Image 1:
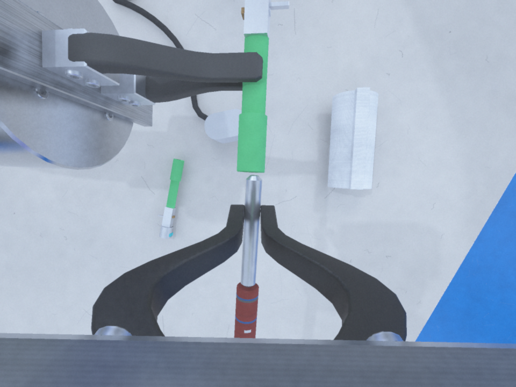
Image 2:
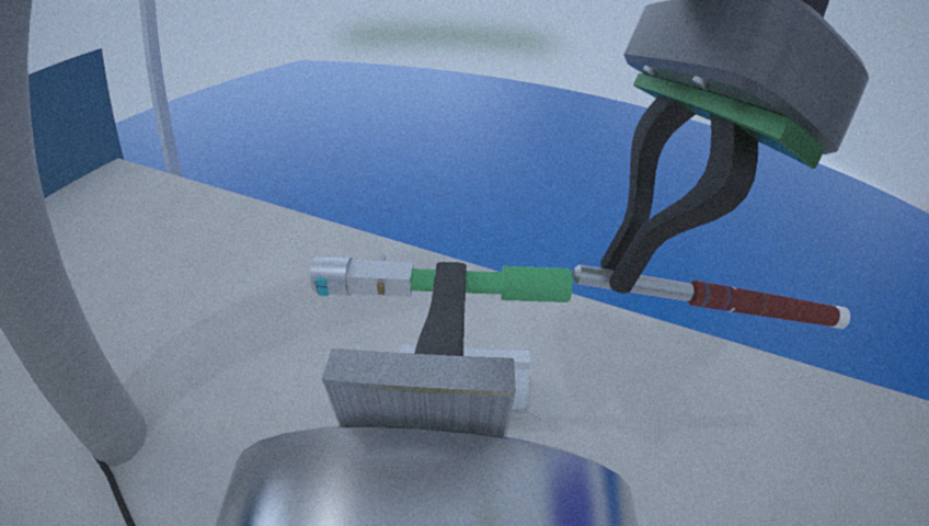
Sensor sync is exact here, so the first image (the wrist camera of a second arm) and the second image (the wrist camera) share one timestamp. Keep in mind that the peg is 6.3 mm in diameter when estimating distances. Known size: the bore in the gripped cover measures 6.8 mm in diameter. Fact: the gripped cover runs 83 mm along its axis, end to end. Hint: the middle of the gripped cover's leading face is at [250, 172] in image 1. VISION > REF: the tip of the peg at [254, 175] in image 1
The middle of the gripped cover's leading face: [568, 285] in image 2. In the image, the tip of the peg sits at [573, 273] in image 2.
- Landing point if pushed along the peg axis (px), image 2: [571, 285]
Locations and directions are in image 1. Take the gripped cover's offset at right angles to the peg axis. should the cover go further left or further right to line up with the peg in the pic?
further right
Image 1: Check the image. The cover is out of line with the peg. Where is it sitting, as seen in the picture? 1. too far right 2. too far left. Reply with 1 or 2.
2
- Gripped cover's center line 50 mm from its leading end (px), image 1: [256, 39]
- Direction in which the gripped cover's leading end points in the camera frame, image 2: [1.00, 0.04, -0.01]
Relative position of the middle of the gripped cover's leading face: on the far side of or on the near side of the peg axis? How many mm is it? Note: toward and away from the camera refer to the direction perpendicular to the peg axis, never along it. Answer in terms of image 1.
Far side, 3.8 mm
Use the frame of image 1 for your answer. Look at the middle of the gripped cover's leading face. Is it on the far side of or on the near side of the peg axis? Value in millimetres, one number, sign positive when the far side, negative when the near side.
3.8
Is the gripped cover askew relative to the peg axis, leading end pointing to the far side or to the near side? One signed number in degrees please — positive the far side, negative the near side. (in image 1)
-7
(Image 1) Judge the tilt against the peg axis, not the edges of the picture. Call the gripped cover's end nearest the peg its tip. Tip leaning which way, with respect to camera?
Toward the camera.
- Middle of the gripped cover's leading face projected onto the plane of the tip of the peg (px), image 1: [250, 174]
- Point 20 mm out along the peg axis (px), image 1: [257, 120]
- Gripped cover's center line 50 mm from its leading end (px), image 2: [413, 279]
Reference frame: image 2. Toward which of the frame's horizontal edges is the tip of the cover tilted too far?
Toward the top edge
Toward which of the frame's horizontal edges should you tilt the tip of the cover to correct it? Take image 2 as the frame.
Toward the bottom edge
